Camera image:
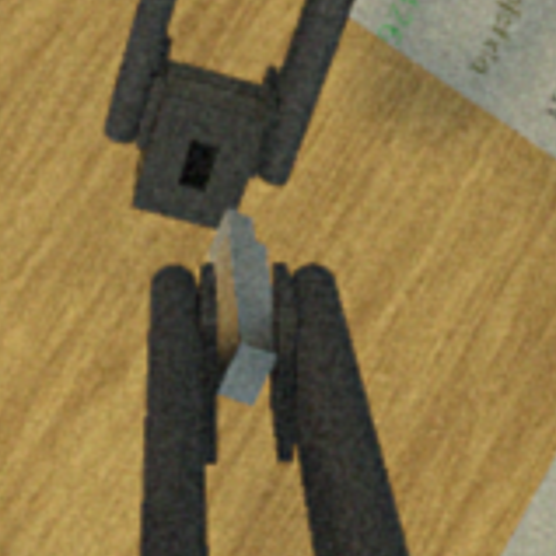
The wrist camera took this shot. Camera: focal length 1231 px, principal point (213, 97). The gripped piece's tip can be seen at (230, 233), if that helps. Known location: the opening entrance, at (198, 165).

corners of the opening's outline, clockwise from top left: (191, 138), (219, 146), (205, 191), (177, 184)
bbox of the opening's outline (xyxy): [177, 138, 219, 191]
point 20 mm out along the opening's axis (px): (198, 206)
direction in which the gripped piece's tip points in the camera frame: [-0.04, -0.31, 0.95]
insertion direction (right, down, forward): [-0.02, -0.29, 0.96]
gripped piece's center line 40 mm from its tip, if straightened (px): (238, 355)
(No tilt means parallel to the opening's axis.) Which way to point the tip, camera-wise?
Away from the camera.
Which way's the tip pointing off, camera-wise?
Toward the camera.
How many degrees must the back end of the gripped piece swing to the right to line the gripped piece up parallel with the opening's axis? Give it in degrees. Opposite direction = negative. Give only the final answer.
-1
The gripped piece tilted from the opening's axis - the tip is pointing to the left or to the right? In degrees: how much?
left, 1°
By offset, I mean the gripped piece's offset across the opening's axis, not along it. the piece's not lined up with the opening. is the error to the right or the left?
to the right
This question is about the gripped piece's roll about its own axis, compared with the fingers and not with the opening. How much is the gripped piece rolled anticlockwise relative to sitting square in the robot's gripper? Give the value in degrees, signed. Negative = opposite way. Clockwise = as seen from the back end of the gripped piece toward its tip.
-22
